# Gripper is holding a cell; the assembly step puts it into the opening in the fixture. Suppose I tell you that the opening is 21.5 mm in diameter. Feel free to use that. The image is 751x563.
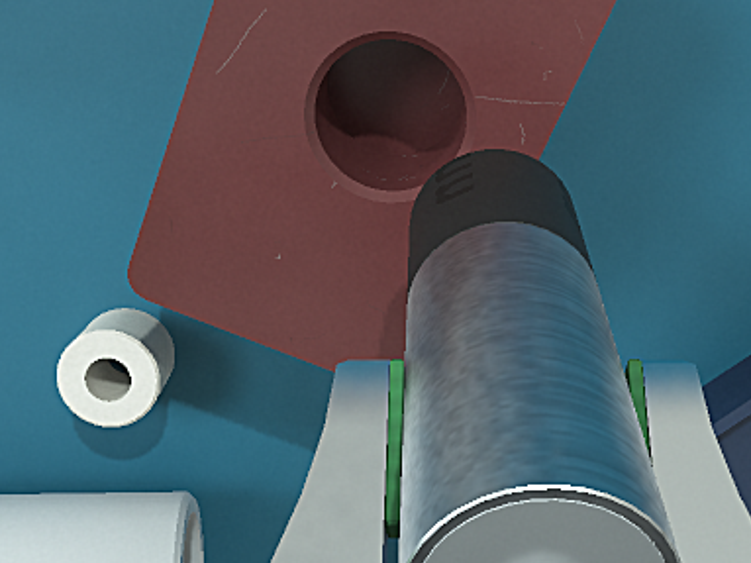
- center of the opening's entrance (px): (390, 120)
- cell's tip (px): (492, 228)
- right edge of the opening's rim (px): (466, 124)
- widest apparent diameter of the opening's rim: 155 px
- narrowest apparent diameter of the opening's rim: 150 px
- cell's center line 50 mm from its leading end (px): (521, 451)
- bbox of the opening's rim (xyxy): [313, 41, 467, 193]
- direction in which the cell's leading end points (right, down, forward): [-0.03, -0.52, 0.85]
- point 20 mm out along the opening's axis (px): (381, 163)
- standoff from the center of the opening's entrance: 22.2 mm
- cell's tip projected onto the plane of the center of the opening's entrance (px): (488, 173)
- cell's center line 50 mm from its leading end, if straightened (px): (507, 432)
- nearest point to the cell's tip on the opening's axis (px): (380, 169)

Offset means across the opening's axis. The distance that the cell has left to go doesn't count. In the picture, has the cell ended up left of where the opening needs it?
No

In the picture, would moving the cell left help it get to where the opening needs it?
Yes

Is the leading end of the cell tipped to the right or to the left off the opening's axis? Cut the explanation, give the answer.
left

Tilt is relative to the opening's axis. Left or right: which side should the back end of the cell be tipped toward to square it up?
Left

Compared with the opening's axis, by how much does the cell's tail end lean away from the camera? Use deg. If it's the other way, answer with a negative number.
2.1

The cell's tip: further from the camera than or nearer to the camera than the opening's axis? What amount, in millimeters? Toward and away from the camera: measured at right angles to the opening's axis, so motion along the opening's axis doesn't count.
further, 6.9 mm
